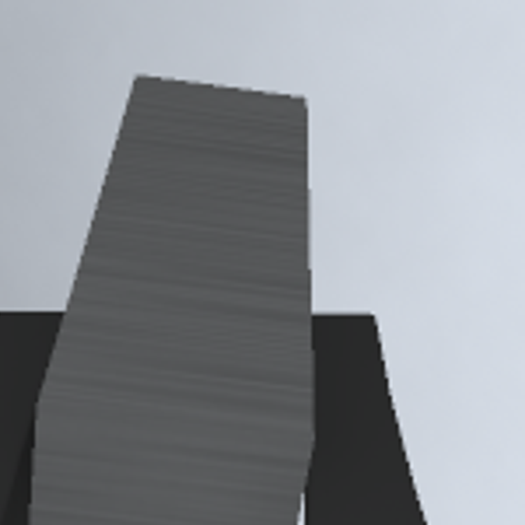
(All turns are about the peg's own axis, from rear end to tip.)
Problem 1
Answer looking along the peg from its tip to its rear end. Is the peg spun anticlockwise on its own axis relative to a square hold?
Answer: yes
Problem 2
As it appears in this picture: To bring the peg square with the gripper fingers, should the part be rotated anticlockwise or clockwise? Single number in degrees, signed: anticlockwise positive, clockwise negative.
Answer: 8
